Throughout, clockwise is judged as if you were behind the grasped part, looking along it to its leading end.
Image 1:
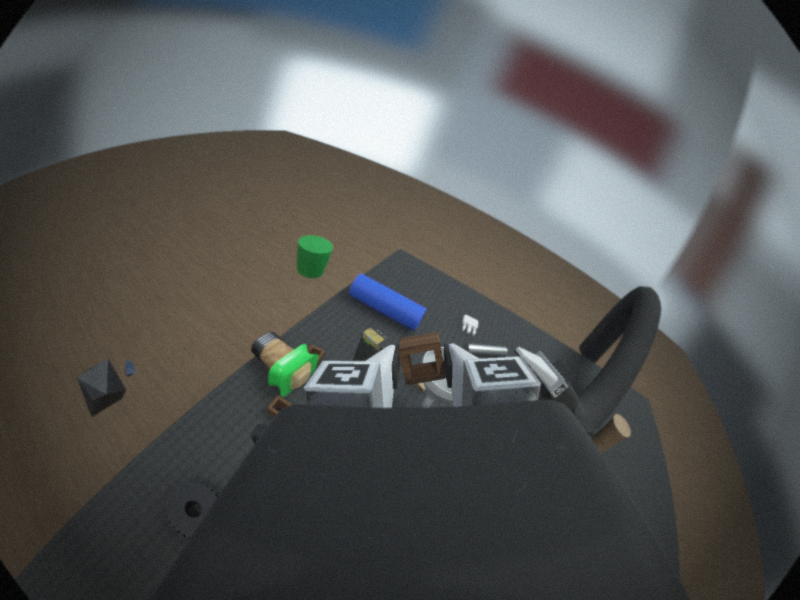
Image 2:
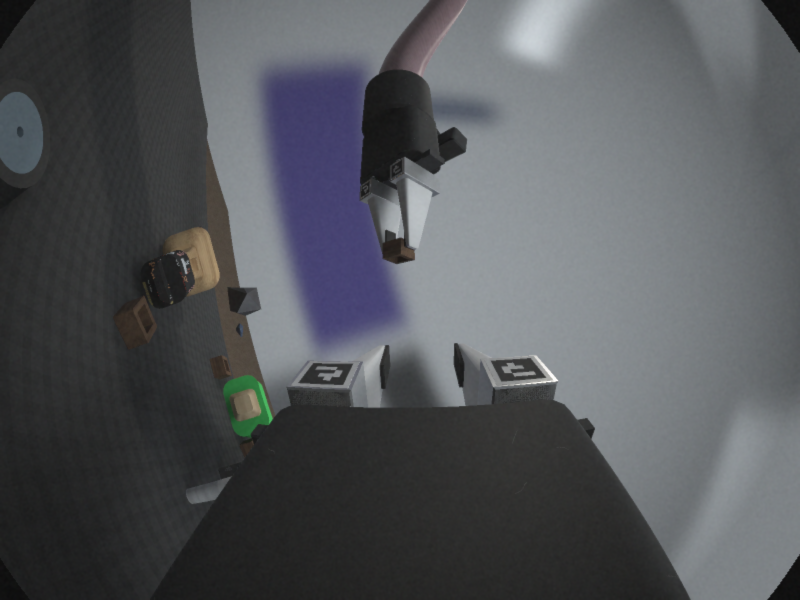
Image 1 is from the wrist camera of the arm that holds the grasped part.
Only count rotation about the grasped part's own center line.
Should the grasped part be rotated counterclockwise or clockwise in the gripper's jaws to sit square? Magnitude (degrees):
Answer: 9° clockwise
